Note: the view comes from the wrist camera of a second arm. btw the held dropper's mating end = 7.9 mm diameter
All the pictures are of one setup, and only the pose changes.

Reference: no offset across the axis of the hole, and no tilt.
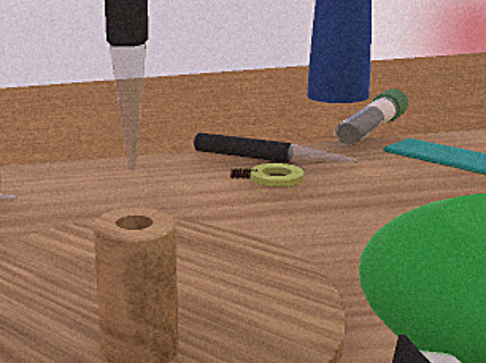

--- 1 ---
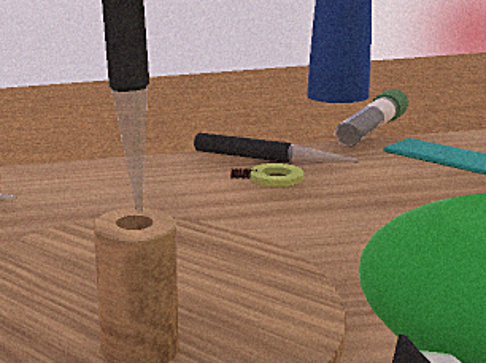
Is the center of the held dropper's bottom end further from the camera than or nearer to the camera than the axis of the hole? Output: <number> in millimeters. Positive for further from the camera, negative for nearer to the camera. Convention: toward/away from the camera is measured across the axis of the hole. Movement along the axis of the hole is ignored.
+0.6
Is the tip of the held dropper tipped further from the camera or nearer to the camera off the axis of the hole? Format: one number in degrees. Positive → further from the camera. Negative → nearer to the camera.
-5
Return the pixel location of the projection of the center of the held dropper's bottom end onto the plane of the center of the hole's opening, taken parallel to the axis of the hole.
(139, 221)

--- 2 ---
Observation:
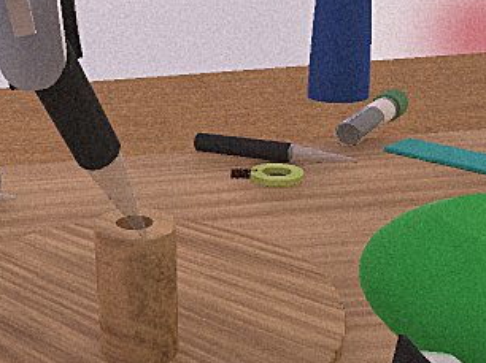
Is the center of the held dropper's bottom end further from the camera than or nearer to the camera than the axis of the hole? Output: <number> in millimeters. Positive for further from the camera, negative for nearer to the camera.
-8.9
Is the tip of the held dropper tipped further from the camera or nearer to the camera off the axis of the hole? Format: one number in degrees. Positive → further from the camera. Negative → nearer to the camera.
+31
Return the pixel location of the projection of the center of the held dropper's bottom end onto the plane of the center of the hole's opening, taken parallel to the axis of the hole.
(144, 238)

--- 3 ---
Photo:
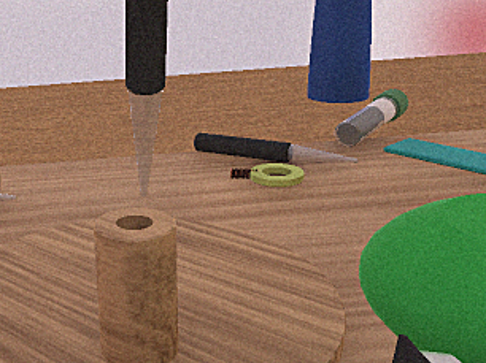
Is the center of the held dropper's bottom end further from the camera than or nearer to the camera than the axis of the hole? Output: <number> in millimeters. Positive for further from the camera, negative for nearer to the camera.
+12.2
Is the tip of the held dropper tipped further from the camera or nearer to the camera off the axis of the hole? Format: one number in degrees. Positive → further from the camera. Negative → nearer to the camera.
+11
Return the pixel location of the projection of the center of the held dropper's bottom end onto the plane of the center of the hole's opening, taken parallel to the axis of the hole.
(144, 202)

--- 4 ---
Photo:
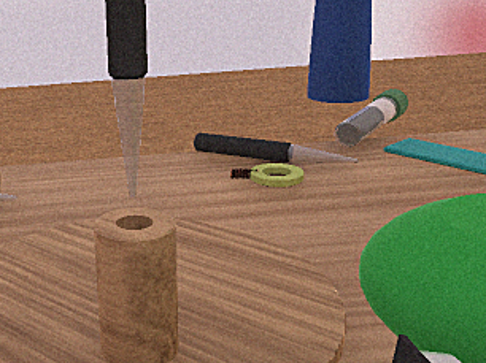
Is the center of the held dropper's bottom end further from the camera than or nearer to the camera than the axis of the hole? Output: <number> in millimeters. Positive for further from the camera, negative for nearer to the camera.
+6.2
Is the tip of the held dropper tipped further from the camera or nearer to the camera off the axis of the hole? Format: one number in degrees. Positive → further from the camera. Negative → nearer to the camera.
-5
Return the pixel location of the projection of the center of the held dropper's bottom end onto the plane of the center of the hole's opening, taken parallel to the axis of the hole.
(133, 212)

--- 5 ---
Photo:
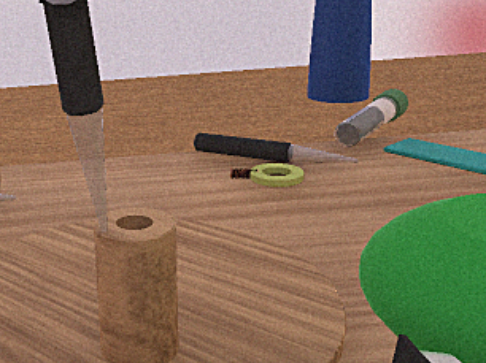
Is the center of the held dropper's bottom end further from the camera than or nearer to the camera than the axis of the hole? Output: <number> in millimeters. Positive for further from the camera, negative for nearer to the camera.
-4.6
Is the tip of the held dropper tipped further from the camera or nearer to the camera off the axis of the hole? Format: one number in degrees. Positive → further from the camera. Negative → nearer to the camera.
+1
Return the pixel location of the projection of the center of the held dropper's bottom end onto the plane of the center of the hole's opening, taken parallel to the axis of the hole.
(104, 231)

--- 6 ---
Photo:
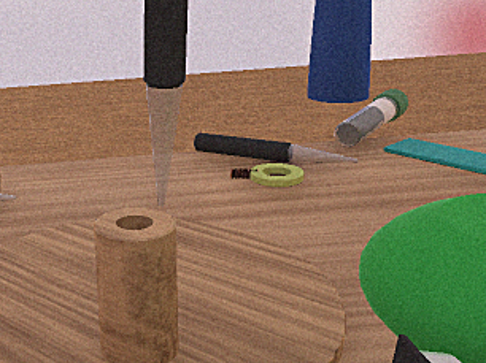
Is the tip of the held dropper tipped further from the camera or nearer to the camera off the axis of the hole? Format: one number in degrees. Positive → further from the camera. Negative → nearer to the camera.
+2
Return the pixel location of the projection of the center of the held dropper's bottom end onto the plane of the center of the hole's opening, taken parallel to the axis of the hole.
(161, 220)

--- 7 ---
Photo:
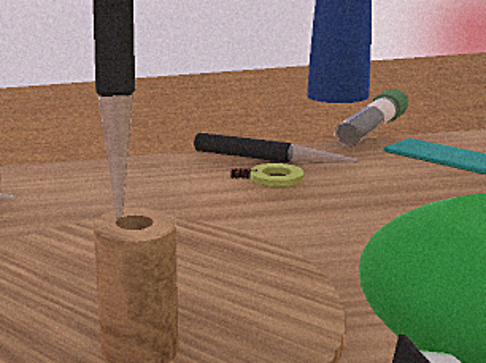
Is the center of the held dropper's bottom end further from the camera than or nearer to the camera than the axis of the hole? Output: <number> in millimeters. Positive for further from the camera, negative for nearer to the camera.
+0.4
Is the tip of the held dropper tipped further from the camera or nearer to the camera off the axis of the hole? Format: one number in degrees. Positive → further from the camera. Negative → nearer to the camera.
-11
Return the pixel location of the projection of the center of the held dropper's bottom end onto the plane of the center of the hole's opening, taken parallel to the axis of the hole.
(119, 222)
